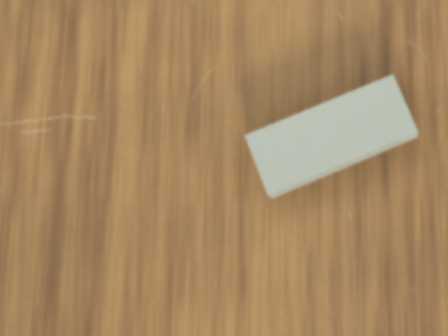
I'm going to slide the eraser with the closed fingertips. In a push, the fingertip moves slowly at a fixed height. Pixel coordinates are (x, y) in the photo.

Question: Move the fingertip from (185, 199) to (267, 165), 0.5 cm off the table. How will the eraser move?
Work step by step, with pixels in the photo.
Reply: In the photo, it goes mostly right.
The center of mass is at (332, 136).
The push's line passes through the center of mass.
Pushing right, through the center of mass, slides it with almost no turn.
Answer: It slides along with almost no turn.
